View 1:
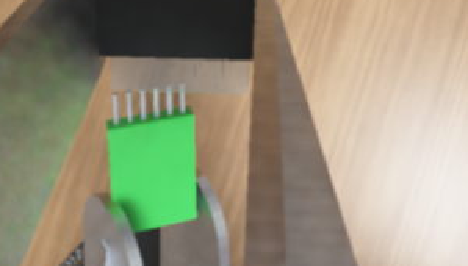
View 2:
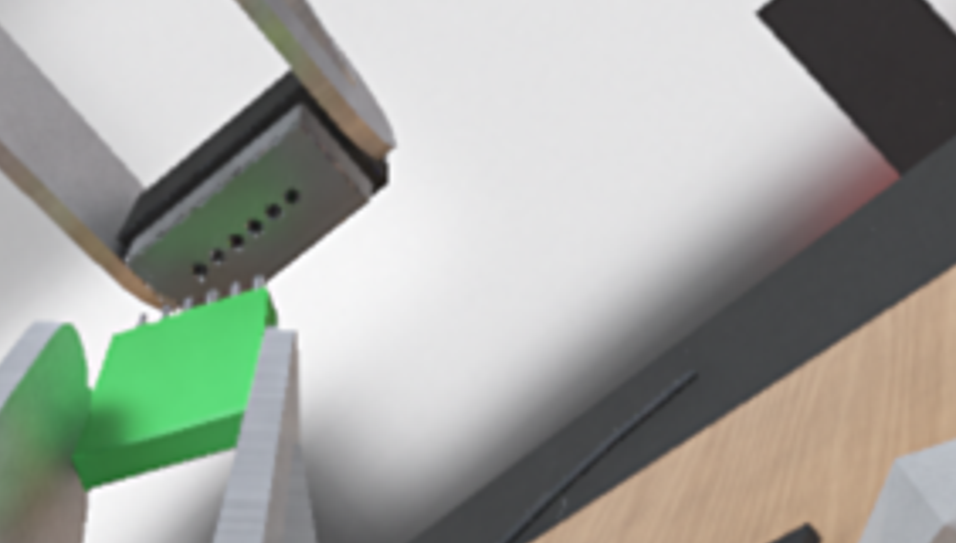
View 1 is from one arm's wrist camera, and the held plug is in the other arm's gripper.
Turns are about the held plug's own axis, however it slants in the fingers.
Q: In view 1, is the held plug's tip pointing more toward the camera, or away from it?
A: toward
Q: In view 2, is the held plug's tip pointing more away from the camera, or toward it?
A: away
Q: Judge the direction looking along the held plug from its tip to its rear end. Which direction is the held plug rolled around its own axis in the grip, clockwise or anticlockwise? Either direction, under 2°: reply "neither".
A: clockwise
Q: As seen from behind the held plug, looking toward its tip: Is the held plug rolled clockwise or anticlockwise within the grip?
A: anticlockwise
